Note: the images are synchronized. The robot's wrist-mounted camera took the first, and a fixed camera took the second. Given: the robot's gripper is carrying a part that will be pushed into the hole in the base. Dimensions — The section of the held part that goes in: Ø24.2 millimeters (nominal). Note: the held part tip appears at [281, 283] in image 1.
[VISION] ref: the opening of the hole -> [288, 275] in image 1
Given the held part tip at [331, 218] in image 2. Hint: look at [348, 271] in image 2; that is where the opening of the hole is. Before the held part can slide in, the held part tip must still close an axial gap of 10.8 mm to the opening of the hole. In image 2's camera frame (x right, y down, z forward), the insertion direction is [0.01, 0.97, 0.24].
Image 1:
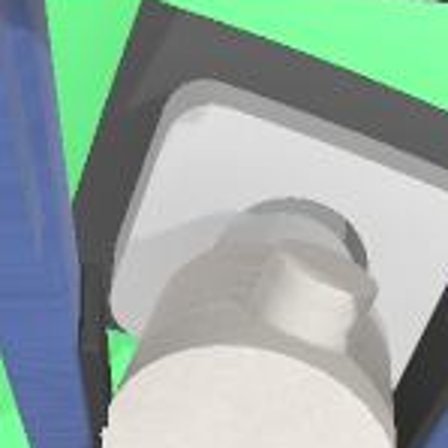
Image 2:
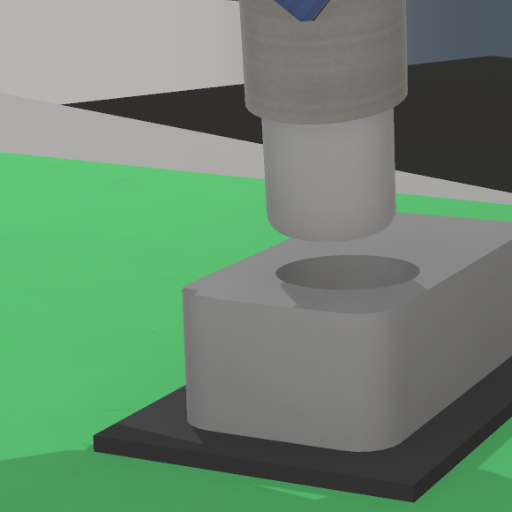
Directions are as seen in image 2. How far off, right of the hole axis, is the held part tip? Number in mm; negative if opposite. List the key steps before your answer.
Leading end at [331, 218], hole at [348, 271]
Gap along the axis ≈ 10.8 mm
Pushed straight in, it lands at [332, 274]
Its miss has a component of 15.2 px left
Scale that way ≈ 5.27 px/mm
Offset = 15.2 / 5.27 = 2.9 mm
=> -2.9

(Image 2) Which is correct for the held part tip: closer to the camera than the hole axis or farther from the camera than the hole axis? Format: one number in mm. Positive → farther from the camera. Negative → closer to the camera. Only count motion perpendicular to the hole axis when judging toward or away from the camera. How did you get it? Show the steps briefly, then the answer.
Image 2: leading end at [331, 218], hole at [348, 271]
Image 1: leading end at [281, 283], hole at [288, 275]
Let g be the gap along the axis, d the offset away from image 2's camera, and s the offset to the right in image 2
s ≈ -2.9 mm
In image 2 it looks 10.0 mm out along the axis: 0.97 g + 0.24 d = 10.0
In image 1 it looks -1.4 mm across the axis (right is positive): 0.98 d - 0.22 s = -1.4
Solving: g = 10.8 mm, d = -2.1 mm
=> -2.1

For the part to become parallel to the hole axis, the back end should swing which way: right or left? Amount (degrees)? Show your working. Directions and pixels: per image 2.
Leading end at [331, 218]
30 mm back along its center line: [325, 64]
If it were straight, that would be at [328, 58]
The difference has a component of 3.0 px left
At about 5.51 px/mm, that's 3.0 / 5.51 = 0.5 mm
Its back end leans asin(0.5 / 30) = 1° that way, so its leading end points right
=> Right, 1 degree

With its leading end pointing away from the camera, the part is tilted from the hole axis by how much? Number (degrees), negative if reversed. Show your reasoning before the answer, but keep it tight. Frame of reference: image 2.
If it were straight, the part would be seen about 78° from end-on
It's seen about 68° from end-on
Its back end leans 78 - 68 = 10° closer to the camera, so its leading end points farther from the camera
=> 10
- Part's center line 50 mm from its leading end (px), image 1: [255, 433]
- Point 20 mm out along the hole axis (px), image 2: [346, 168]
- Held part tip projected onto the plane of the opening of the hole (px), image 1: [274, 260]

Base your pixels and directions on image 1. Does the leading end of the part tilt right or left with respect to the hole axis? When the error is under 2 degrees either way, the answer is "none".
Right

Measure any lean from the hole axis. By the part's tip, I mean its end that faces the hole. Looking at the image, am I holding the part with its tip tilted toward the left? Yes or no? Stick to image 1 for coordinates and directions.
No
